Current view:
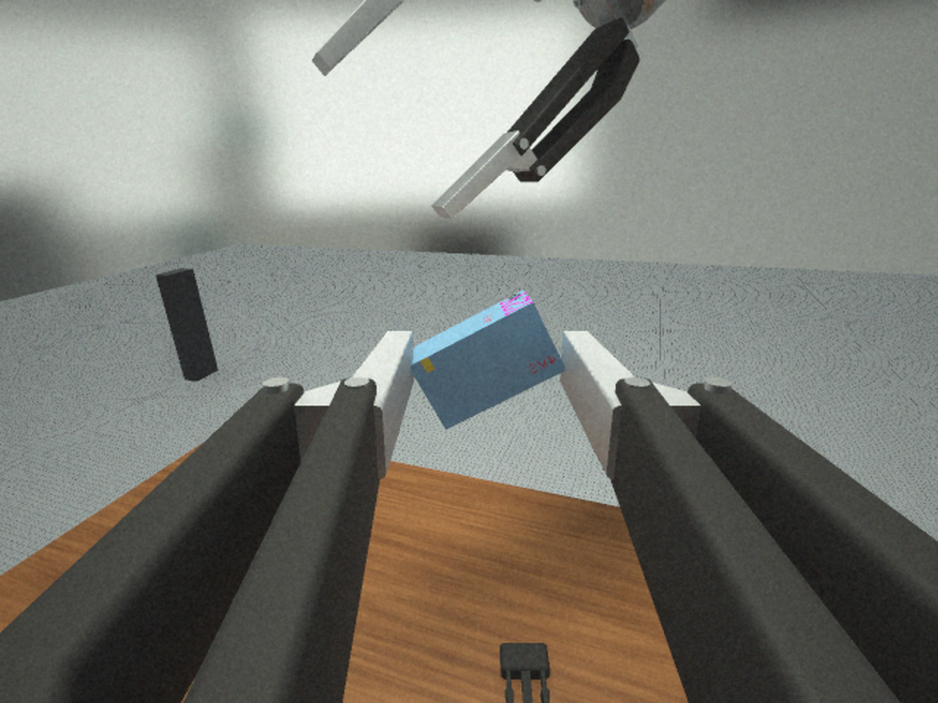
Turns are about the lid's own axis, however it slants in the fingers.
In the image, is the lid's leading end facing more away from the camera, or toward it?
Away
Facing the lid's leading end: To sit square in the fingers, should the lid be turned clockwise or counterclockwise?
Counterclockwise
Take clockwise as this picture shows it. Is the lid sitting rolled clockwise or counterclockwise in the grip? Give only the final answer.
Counterclockwise
